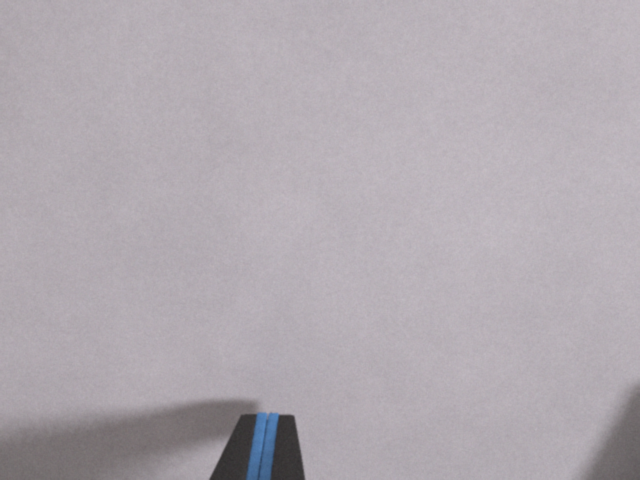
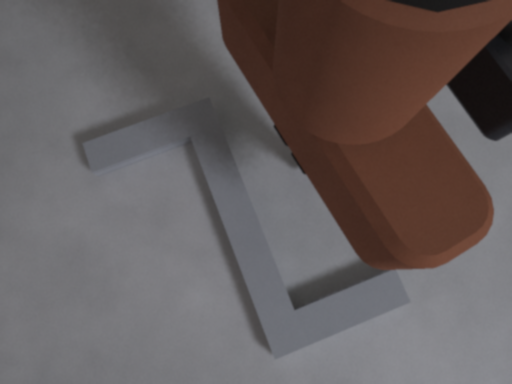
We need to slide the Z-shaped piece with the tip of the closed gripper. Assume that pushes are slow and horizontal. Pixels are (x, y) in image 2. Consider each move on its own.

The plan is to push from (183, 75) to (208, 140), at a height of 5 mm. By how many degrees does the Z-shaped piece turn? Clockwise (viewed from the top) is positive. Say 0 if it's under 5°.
0

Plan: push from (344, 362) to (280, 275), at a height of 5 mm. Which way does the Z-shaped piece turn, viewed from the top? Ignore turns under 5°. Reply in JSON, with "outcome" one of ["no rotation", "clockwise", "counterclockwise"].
{"outcome": "no rotation"}

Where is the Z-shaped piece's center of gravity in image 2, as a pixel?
(240, 220)

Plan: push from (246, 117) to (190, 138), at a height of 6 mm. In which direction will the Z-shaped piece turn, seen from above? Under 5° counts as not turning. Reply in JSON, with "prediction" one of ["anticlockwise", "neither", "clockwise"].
{"prediction": "anticlockwise"}

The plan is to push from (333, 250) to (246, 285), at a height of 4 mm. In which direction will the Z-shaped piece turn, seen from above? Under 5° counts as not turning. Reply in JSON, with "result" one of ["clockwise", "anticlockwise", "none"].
{"result": "clockwise"}

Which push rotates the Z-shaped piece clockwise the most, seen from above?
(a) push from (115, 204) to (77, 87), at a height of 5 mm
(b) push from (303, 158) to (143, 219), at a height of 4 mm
(a)

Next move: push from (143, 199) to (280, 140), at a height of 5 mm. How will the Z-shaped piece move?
It slides, and turns clockwise by about 30° (seen from above).

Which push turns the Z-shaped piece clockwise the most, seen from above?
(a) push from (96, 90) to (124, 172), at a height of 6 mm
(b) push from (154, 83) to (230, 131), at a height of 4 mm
(b)

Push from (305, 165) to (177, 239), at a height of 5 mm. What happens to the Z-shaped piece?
It slides, and turns counterclockwise by about 20° (seen from above).

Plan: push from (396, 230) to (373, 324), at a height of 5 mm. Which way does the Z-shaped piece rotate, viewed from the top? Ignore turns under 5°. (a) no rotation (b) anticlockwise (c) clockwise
c
